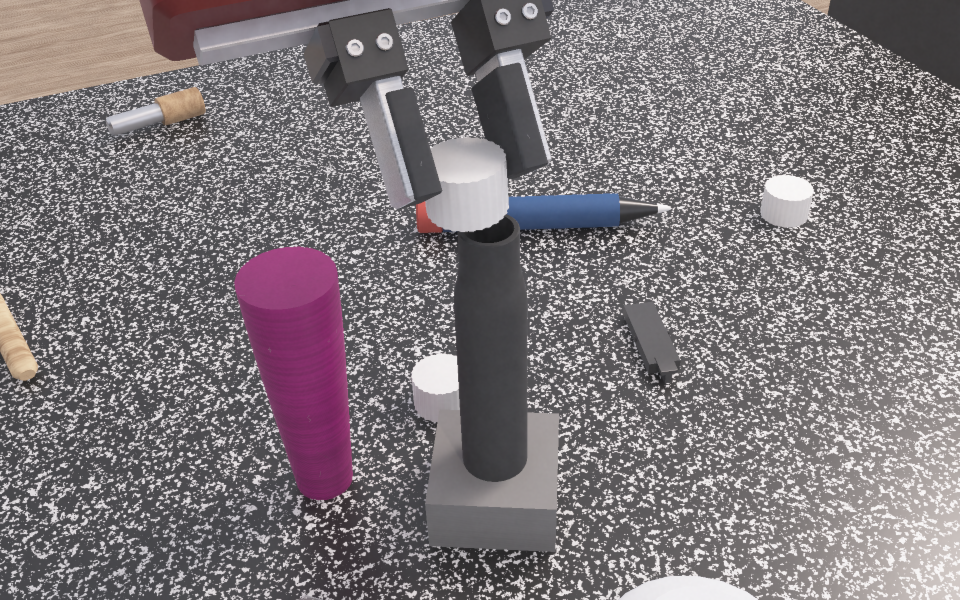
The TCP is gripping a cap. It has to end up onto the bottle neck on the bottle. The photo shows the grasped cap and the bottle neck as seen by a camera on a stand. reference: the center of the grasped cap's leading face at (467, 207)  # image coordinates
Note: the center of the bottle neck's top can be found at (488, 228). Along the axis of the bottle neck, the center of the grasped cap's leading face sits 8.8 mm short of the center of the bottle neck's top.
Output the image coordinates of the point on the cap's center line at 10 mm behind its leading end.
(465, 178)
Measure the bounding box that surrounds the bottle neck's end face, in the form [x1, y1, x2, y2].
[457, 210, 519, 246]
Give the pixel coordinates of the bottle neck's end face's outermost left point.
(457, 229)
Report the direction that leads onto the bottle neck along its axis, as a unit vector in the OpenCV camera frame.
[0.02, 0.77, 0.63]
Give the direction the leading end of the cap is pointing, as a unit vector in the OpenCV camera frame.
[0.06, 0.76, 0.64]
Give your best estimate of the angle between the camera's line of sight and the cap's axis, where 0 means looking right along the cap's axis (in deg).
55
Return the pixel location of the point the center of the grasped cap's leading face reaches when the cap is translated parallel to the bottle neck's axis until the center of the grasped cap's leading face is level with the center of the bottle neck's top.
(468, 232)
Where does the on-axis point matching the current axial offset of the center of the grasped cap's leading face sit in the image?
(487, 203)
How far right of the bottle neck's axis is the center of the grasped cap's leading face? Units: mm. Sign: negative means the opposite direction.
-5.9
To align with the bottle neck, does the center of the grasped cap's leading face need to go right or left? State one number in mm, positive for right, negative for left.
5.9
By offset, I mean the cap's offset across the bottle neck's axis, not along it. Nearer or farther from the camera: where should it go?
farther
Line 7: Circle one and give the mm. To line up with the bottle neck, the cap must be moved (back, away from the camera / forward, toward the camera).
Back, away from the camera, 1.9 mm
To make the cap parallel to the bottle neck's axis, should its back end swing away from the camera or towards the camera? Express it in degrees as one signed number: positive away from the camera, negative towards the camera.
1
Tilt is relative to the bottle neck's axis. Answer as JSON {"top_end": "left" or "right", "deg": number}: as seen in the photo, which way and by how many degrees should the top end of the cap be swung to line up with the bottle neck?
{"top_end": "right", "deg": 2}
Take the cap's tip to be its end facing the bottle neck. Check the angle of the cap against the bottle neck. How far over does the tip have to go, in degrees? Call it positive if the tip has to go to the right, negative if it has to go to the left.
-2°
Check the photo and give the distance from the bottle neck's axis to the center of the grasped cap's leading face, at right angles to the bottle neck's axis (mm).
6.2
